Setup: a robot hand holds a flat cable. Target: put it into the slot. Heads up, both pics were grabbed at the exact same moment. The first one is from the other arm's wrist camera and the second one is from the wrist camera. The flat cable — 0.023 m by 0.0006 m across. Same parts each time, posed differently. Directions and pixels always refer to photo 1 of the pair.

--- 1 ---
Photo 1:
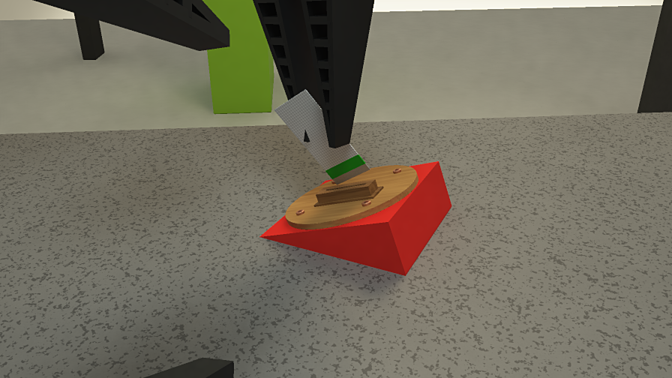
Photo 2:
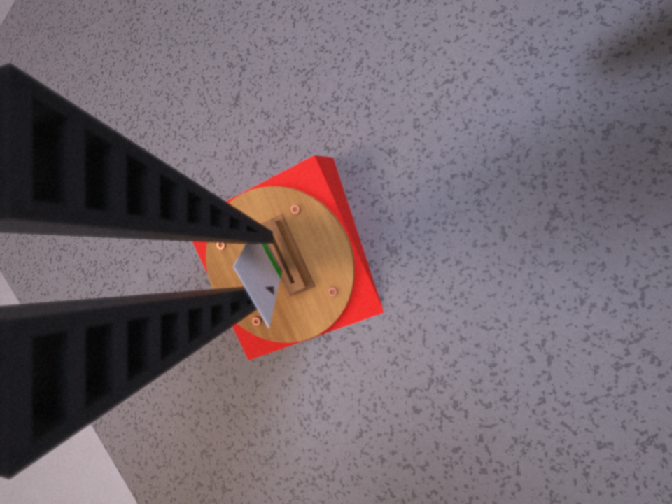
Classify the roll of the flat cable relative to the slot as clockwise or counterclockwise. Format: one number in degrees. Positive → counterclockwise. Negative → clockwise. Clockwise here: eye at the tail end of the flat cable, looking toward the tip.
-1.6
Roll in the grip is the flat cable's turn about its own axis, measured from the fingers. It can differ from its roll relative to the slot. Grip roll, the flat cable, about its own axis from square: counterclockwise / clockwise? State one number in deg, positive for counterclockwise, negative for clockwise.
24.4
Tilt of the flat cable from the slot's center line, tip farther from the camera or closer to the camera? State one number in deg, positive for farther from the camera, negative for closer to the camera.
4.3
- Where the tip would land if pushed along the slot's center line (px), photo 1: (355, 184)
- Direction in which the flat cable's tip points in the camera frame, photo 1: [0.62, 0.72, 0.31]

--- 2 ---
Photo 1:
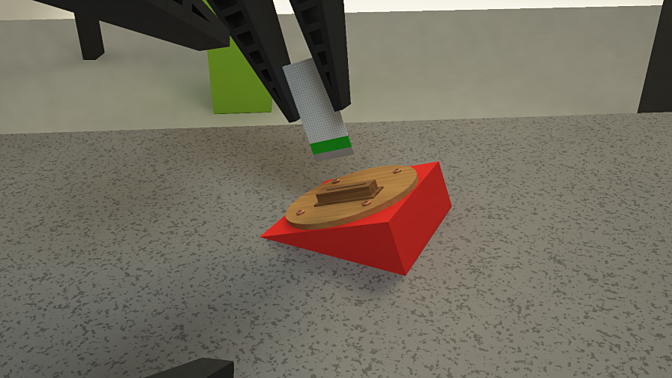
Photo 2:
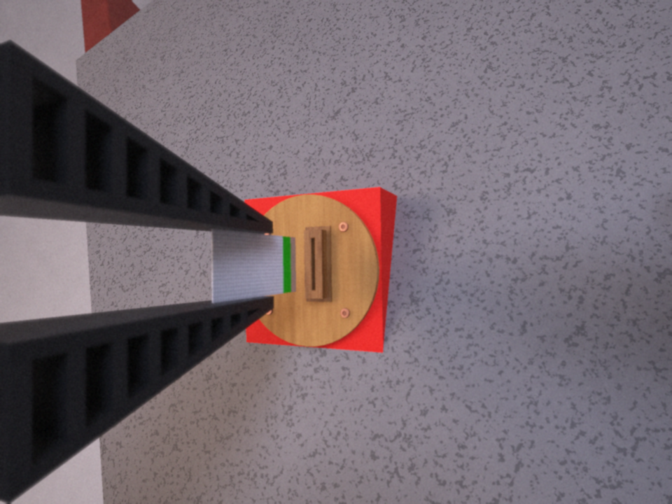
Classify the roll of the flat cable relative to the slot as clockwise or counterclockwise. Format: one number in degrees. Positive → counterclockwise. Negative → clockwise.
0.0
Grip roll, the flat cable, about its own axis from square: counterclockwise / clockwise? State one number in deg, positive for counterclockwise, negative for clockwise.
0.0
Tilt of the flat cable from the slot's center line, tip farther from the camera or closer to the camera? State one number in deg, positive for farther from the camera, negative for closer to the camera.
0.0
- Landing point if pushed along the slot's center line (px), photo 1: (344, 187)
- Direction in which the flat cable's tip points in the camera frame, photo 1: [0.32, 0.91, 0.27]

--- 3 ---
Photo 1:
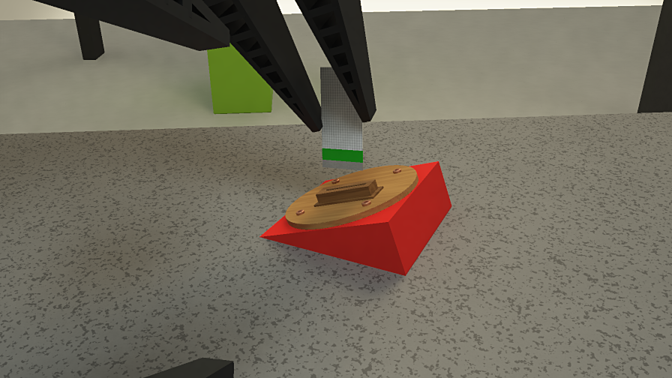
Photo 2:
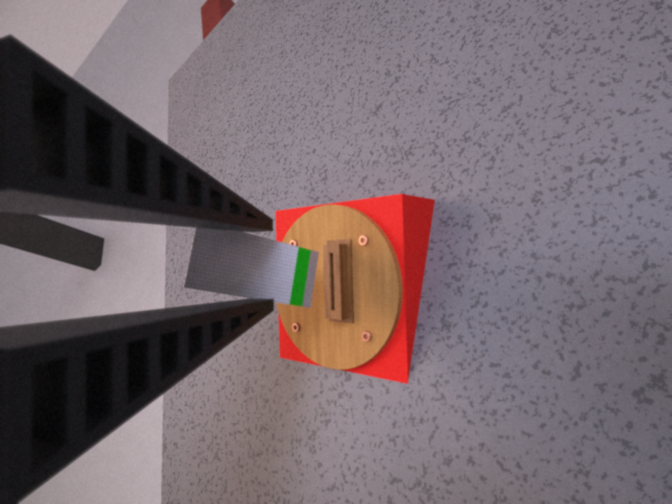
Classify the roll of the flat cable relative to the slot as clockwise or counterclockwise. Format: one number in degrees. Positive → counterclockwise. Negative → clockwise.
0.0
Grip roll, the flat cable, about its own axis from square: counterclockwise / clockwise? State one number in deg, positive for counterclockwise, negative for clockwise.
0.8
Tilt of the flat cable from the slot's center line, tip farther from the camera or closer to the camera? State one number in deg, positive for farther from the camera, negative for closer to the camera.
-2.5
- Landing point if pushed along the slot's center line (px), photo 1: (348, 185)
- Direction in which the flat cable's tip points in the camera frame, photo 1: [0.02, 0.97, 0.23]
